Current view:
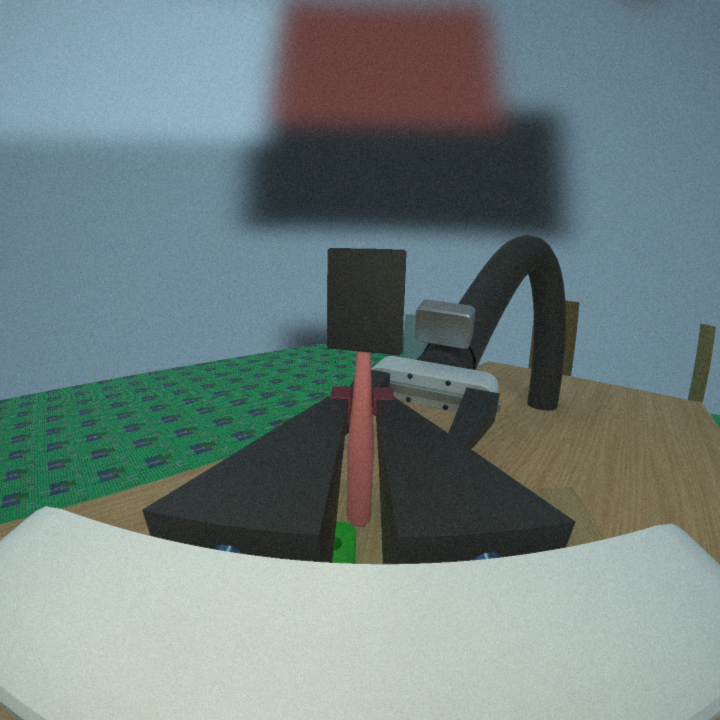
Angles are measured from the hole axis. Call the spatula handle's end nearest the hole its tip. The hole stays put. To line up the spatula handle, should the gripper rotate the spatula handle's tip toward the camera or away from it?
Rotate the tip 4° toward the camera.

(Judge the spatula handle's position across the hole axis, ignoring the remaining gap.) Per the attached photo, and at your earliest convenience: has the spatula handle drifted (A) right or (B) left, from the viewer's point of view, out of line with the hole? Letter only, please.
A

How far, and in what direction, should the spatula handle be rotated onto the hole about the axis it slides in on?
15 degrees counterclockwise

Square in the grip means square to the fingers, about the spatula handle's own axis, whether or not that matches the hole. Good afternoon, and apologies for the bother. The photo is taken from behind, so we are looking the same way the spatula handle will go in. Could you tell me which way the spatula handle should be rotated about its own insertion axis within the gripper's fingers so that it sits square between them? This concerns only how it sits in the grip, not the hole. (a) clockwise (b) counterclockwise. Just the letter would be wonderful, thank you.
b
